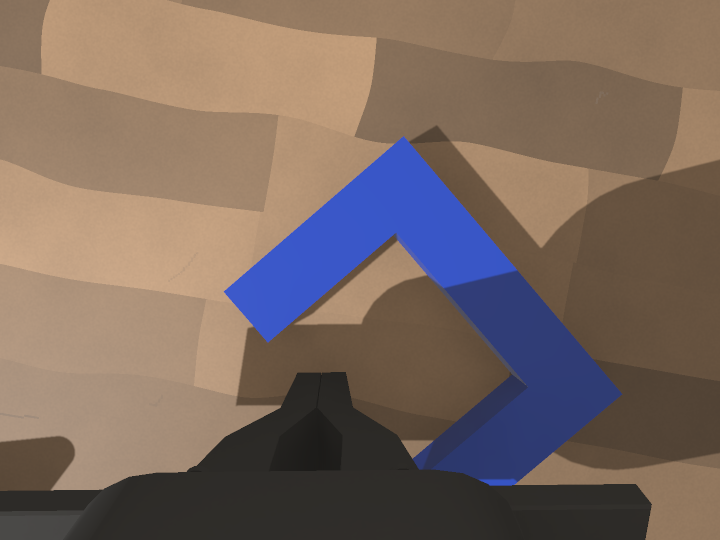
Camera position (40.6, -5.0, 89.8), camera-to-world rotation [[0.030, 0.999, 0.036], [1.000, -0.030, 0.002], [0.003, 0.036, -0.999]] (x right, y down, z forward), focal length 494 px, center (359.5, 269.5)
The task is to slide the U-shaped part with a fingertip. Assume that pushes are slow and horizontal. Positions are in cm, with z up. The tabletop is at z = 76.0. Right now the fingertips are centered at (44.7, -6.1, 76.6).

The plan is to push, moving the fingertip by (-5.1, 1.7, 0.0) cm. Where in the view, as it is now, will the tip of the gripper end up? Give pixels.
(381, 215)

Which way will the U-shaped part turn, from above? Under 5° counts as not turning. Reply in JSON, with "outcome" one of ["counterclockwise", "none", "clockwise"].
{"outcome": "clockwise"}
